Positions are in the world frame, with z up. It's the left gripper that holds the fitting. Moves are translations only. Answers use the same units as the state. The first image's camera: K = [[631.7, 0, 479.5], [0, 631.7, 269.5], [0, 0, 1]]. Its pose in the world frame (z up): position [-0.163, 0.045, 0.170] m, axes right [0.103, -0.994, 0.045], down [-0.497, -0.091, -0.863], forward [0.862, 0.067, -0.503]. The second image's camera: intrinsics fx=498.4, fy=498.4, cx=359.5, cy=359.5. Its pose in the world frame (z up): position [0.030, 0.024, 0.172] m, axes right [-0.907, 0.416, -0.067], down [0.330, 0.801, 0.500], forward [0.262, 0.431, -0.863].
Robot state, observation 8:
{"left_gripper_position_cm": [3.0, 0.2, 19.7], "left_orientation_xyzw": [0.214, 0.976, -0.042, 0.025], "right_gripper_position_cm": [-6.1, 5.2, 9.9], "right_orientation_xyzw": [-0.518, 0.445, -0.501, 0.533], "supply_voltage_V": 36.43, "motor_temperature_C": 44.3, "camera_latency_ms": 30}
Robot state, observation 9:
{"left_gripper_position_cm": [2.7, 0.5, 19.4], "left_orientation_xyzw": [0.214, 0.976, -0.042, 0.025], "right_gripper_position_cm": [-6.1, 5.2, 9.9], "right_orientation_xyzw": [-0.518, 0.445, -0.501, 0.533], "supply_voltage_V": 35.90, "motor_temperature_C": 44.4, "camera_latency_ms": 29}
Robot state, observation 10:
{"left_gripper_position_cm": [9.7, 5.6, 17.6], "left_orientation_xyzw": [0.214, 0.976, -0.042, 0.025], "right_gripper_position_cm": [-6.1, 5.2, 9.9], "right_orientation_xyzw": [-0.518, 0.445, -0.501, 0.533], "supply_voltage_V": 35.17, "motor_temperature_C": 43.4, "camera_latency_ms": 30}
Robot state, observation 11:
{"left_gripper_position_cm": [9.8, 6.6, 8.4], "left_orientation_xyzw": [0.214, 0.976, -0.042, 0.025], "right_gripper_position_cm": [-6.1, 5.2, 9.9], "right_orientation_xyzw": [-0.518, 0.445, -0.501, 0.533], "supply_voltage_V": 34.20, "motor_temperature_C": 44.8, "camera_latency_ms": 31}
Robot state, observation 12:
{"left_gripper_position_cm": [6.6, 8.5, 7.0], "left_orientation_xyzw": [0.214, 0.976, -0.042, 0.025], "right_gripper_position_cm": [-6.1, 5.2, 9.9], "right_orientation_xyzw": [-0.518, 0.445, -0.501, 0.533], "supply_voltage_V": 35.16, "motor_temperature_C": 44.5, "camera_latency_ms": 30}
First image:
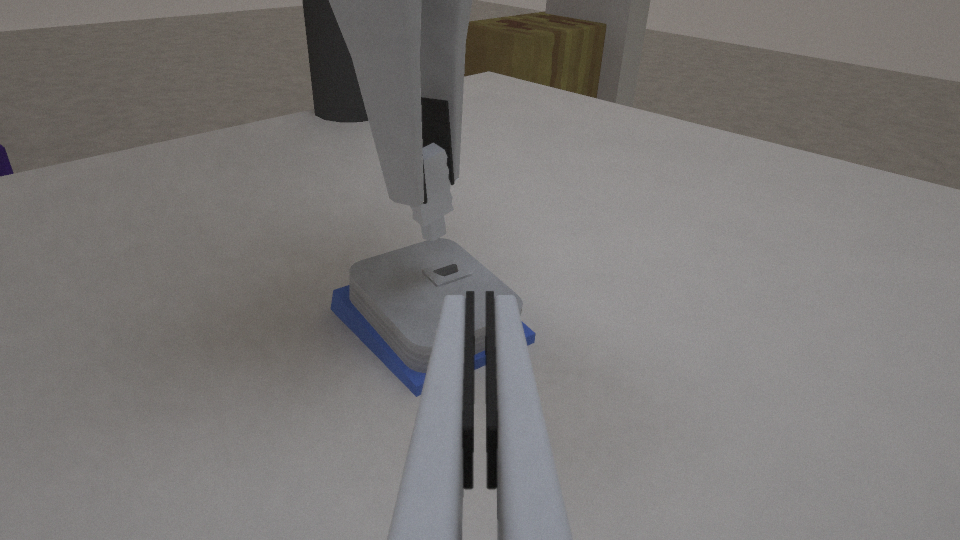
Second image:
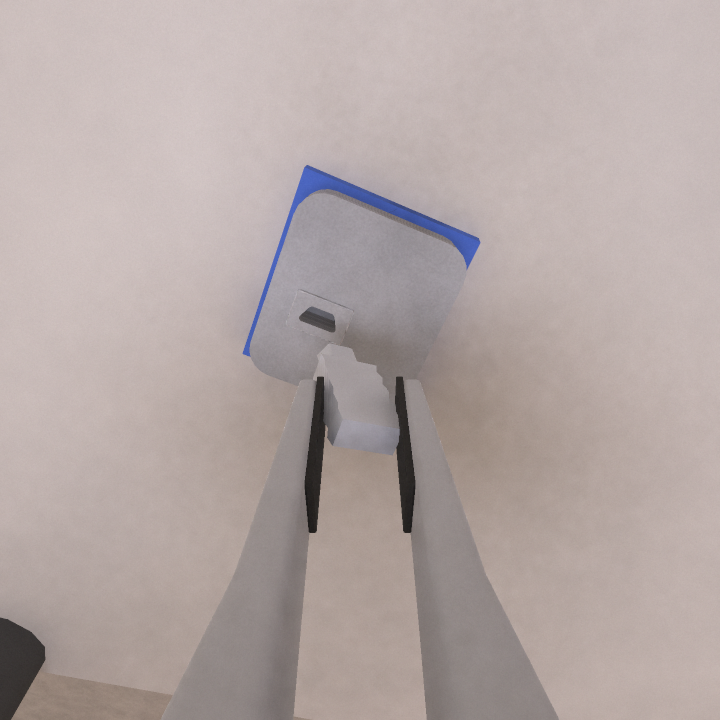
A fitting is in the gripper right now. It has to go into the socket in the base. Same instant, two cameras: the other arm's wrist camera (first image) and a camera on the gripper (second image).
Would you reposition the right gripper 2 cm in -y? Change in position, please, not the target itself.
[0.0, -2.0, 0.0]
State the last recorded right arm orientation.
[-0.518, 0.445, -0.501, 0.533]
